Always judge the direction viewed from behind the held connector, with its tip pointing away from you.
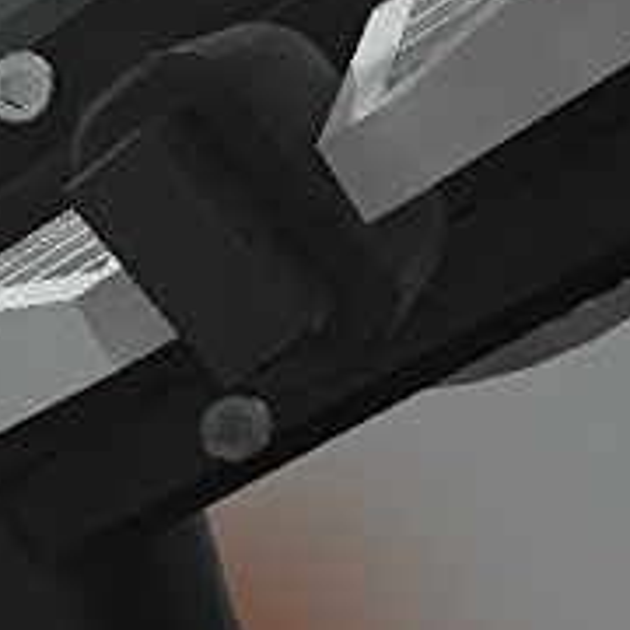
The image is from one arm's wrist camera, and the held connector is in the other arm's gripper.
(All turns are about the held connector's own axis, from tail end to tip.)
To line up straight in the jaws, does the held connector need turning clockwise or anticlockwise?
anticlockwise

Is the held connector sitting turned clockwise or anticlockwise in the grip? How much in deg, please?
7° clockwise
